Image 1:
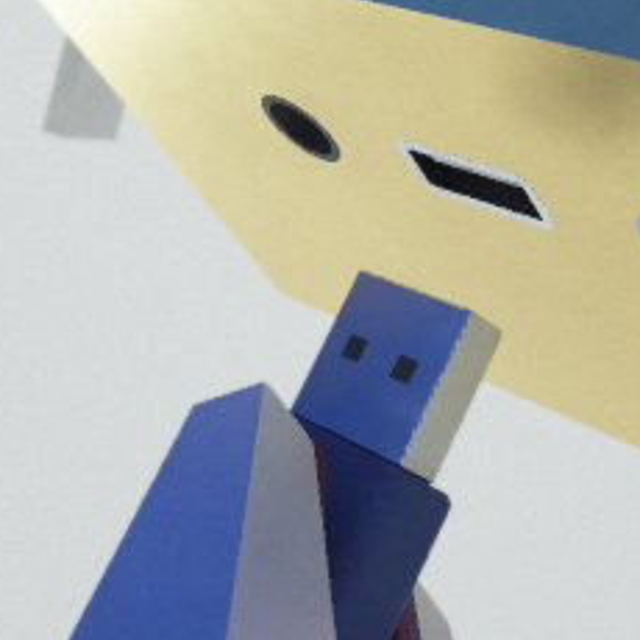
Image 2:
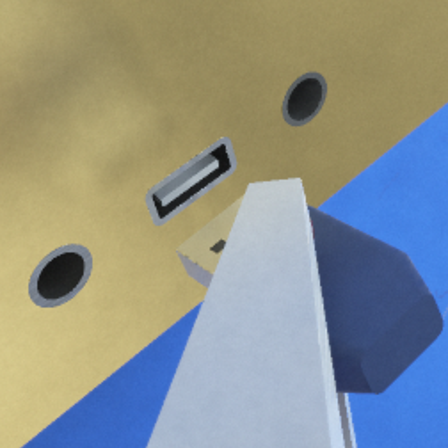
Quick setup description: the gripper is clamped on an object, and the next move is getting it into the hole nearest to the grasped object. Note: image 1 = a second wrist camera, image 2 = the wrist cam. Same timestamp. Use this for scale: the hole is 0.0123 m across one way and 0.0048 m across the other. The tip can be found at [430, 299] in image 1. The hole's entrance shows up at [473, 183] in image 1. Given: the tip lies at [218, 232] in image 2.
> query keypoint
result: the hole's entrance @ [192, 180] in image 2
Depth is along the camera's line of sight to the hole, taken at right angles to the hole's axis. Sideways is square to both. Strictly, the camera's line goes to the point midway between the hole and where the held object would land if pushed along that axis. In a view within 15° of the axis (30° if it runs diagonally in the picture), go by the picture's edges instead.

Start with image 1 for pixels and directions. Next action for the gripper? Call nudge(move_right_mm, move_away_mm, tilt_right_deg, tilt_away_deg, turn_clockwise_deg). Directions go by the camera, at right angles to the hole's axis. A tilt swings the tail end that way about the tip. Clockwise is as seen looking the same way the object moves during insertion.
nudge(-2.5, 2.2, -10, -10, 2)

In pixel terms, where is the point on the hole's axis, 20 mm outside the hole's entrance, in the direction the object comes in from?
[324, 389]

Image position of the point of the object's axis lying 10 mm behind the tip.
[370, 423]

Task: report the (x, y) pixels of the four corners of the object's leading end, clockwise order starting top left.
[359, 267], [472, 309], [506, 333], [393, 289]

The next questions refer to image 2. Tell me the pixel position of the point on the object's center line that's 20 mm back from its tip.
[312, 288]

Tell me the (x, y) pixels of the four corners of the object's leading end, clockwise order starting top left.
[173, 248], [248, 189], [260, 216], [188, 275]

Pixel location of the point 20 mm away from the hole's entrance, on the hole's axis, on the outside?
[287, 254]

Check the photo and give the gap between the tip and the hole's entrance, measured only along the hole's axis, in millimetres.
10

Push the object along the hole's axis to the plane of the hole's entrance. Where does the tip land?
[172, 194]

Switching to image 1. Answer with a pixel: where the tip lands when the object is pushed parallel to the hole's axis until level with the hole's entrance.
[505, 194]

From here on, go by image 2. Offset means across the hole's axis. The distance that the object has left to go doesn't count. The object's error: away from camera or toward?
Toward the camera.

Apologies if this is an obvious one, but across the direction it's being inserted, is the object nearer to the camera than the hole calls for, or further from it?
nearer

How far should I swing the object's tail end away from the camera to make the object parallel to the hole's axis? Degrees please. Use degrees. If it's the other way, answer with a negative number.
13

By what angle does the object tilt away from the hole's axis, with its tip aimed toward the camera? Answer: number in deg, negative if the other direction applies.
-13
